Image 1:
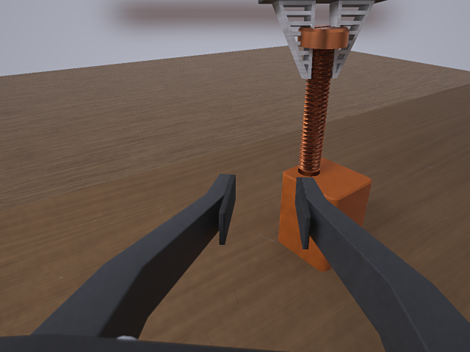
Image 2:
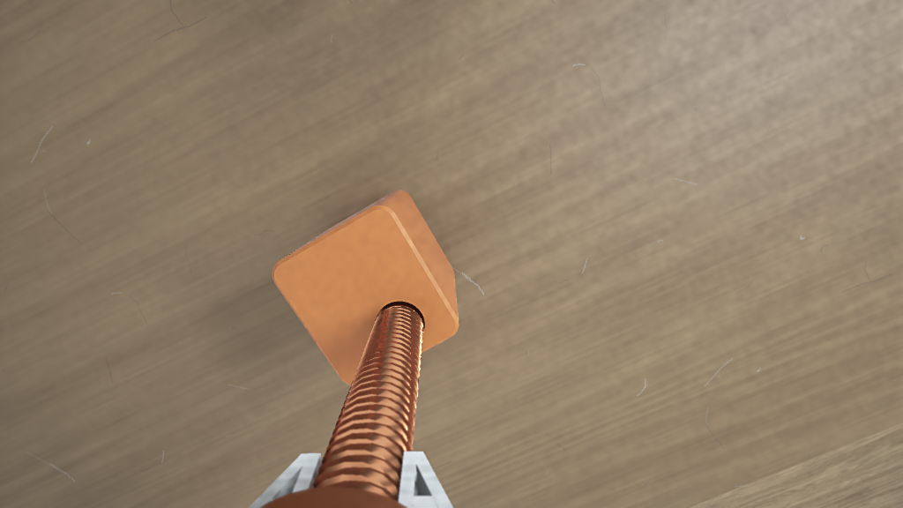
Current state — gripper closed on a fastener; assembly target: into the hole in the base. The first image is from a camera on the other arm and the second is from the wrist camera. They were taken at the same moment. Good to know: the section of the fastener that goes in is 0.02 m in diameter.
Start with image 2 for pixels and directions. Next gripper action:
It's lined up and straight, so guide it straight in.
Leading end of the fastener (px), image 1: (309, 168)
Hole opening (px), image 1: (308, 171)
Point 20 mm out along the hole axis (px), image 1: (311, 151)
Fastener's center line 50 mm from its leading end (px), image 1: (314, 115)
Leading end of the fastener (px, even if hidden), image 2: (399, 327)
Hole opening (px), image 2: (400, 324)
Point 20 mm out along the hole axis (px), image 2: (394, 346)
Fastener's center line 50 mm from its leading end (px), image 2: (383, 396)
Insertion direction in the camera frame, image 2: [-0.02, -0.22, 0.97]
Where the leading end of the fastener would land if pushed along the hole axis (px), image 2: (400, 324)
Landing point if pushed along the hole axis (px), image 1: (308, 171)
